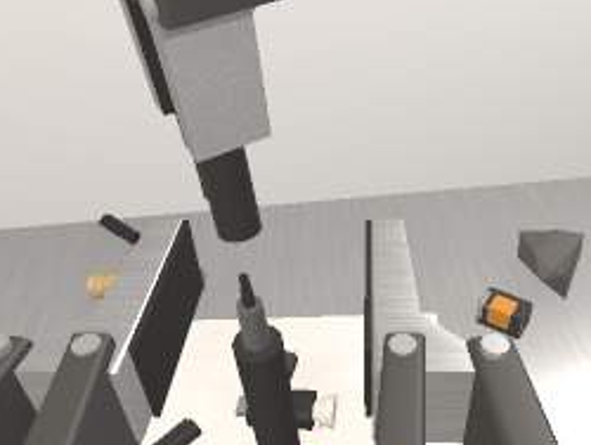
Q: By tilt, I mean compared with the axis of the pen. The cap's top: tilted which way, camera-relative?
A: Away from the camera.
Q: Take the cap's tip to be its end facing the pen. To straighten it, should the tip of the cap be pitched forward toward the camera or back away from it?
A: The tip should be pitched back away from the camera.
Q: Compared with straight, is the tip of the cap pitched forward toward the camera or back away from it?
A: The tip is pitched forward toward the camera.
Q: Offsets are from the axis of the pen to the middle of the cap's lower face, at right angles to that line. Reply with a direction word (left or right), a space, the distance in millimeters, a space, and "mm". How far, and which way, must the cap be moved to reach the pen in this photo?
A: left 1.7 mm
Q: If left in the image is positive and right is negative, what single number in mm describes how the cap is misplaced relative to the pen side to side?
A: -1.7 mm
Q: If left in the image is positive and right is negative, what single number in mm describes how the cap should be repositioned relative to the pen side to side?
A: +1.7 mm
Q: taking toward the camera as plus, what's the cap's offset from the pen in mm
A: -8.0 mm
